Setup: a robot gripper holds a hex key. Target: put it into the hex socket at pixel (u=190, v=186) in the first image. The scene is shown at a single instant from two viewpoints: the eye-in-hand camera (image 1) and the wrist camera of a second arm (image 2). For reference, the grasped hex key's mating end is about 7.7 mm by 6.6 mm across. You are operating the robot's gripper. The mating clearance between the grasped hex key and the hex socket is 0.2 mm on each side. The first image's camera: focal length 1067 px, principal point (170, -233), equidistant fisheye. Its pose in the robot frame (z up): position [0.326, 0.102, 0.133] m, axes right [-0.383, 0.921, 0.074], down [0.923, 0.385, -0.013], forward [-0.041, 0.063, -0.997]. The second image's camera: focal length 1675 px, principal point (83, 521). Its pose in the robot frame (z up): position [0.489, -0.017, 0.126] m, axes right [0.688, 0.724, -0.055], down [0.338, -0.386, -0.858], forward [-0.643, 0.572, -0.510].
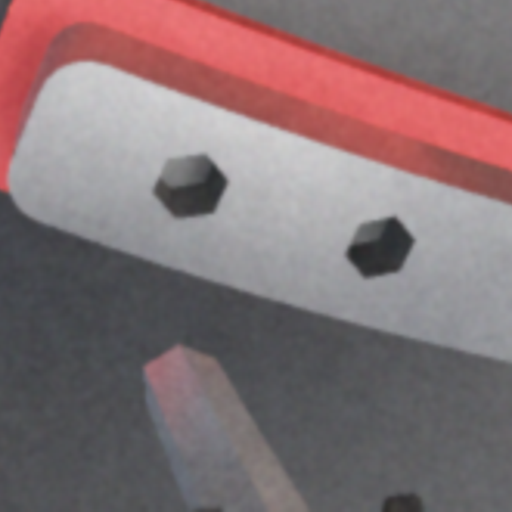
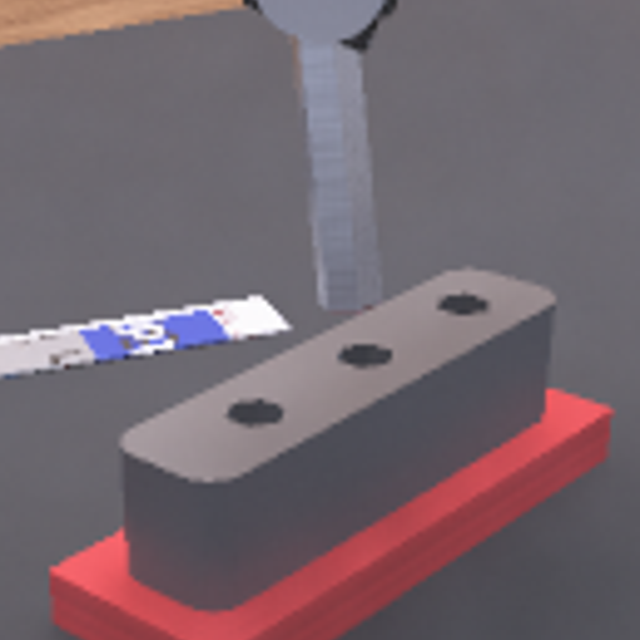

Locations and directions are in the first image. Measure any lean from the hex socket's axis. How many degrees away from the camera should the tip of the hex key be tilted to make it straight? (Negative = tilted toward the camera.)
-7.9°
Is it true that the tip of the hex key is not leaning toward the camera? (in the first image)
Yes
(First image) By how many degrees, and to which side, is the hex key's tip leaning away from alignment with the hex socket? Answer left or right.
7.0 degrees, left
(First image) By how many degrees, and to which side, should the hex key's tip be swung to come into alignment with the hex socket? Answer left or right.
7.0 degrees, right
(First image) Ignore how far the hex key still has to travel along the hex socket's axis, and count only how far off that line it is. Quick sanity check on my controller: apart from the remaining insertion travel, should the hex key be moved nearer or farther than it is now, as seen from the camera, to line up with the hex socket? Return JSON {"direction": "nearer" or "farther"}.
{"direction": "nearer"}
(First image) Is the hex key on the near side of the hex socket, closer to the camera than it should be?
No
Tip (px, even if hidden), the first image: (180, 379)
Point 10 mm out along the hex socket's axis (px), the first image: (200, 224)
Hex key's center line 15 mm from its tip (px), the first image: (213, 447)
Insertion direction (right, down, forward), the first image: [-0.07, 0.01, 1.00]
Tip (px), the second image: (351, 305)
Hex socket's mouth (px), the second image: (255, 412)
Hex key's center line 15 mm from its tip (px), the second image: (338, 181)
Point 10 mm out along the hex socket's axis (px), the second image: (254, 342)
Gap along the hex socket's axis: 17.7 mm
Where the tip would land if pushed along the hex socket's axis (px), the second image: (347, 436)
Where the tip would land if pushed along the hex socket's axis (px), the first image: (166, 295)
